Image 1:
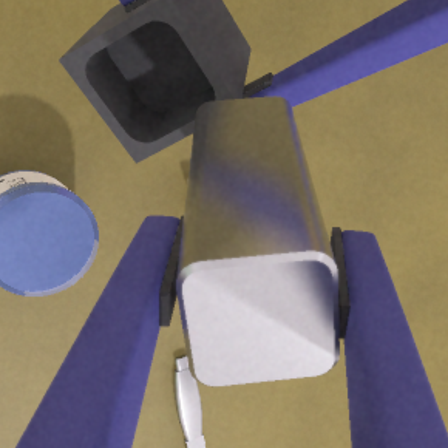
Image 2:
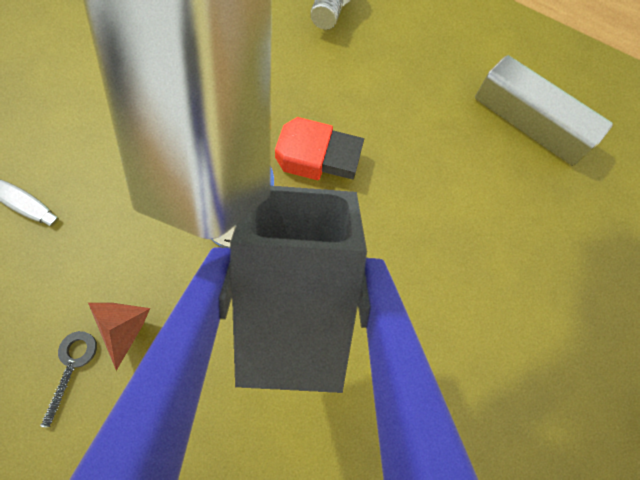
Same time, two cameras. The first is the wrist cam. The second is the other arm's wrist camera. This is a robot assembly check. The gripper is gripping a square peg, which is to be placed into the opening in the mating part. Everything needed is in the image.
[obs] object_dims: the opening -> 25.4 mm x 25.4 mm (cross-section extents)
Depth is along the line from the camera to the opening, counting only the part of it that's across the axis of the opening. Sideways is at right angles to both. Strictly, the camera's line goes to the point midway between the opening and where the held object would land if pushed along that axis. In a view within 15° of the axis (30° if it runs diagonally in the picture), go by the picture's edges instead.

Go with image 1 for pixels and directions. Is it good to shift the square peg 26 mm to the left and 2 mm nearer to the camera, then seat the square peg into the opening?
Not yet. Tilt the square peg's tail end 4 degrees to the left and 4 degrees further from the camera, pivoting on its tip. Twist it 26 degrees anticlockwise, as seen from its tail end. Then make that move, and slide it straight in.
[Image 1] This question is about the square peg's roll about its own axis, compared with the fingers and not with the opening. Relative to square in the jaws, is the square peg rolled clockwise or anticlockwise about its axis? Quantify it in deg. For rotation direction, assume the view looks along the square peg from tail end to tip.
8 degrees anticlockwise
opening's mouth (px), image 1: (151,84)
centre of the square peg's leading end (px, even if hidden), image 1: (246,142)
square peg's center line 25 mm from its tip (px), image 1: (250,189)
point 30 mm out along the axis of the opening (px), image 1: (122,136)
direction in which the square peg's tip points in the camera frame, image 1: [-0.09, -0.46, 0.89]
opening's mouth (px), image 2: (301,213)
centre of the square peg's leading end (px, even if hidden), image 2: (204,201)
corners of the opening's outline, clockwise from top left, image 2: (258,188), (347,195), (353,243), (244,236)
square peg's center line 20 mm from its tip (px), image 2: (194,109)
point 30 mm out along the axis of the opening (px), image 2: (309,94)
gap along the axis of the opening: 10 mm
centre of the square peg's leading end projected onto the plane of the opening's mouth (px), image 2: (207,239)
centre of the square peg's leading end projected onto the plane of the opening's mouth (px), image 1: (249,126)
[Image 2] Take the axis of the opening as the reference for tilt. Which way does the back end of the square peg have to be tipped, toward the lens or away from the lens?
Away from the lens
